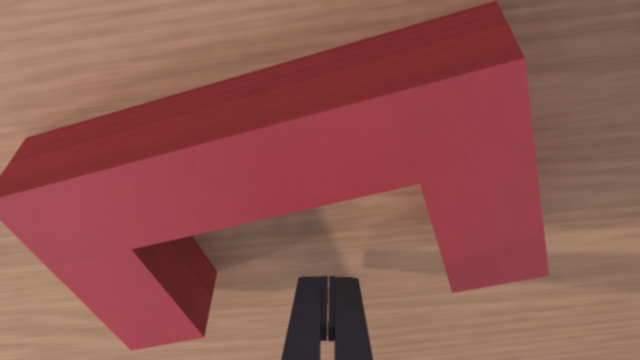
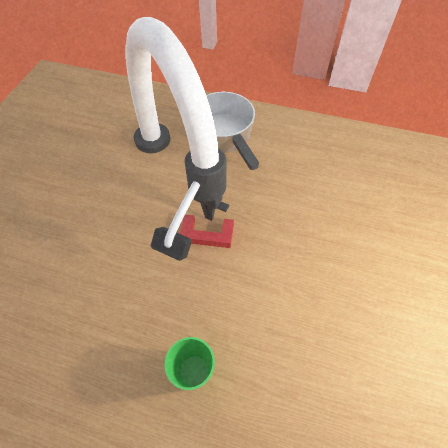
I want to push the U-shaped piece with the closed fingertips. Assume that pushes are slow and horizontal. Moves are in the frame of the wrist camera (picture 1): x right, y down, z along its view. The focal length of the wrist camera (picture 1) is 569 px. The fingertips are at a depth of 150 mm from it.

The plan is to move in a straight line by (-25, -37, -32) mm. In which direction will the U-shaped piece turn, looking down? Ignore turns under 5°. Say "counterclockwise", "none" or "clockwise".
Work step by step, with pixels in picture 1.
The push goes from (328, 283) to (208, 132).
In picture 1, it goes mostly up.
The center of mass is at (272, 185). Projected to the push's height, it's at (272, 180).
The push's line passes left of the center of mass.
Pushing up, left of the center of mass, turns it clockwise.
Answer: clockwise

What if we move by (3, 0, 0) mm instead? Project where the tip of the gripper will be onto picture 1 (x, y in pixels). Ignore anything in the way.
(340, 283)

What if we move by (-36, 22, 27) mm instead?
(212, 337)

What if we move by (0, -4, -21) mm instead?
(329, 283)
